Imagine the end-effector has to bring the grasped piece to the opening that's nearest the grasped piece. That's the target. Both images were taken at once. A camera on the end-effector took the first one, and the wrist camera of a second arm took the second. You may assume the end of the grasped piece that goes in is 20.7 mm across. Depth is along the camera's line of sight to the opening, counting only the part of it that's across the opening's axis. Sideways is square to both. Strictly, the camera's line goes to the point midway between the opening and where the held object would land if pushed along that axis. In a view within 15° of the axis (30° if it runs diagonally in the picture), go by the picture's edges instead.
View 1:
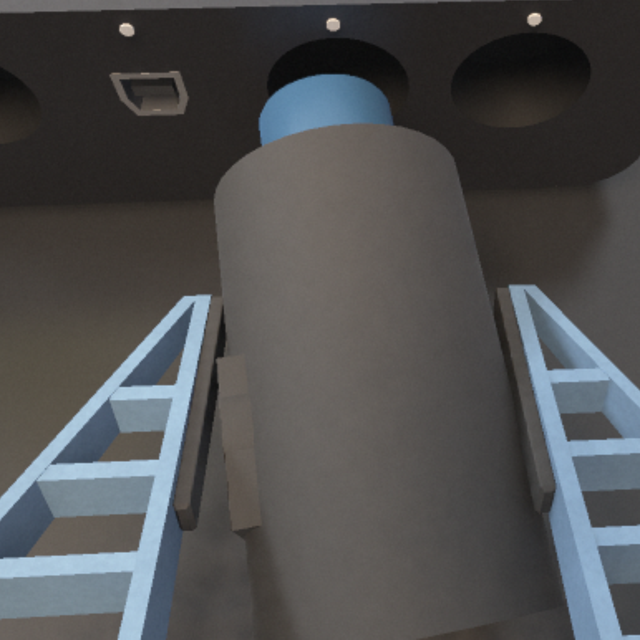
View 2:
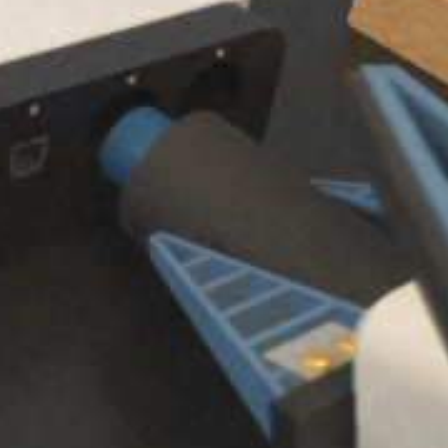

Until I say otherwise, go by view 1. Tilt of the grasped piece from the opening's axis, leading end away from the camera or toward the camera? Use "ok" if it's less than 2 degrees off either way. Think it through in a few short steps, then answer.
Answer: If it were straight, the grasped piece would be seen about 50° from end-on
It's seen about 55° from end-on
Its back end leans 55 - 50 = 5° away from the camera, so its leading end points toward the camera
So: Toward
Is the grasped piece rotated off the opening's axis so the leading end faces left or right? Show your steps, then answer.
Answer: Leading end at [324, 113]
50 mm back along its center line: [377, 423]
If it were straight, that would be at [325, 421]
The difference has a component of 51.7 px right
At about 7.78 px/mm, that's 51.7 / 7.78 = 6.6 mm
Its back end leans asin(6.6 / 50) = 8° that way, so its leading end points left
So: Left
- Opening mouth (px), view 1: [338, 89]
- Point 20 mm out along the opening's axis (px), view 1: [340, 192]
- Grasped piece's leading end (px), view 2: [127, 139]
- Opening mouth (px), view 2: [123, 126]
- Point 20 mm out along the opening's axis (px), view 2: [175, 169]
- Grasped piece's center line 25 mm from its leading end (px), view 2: [202, 197]
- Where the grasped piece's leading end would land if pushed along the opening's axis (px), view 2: [116, 129]
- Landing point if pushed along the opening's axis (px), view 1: [324, 91]
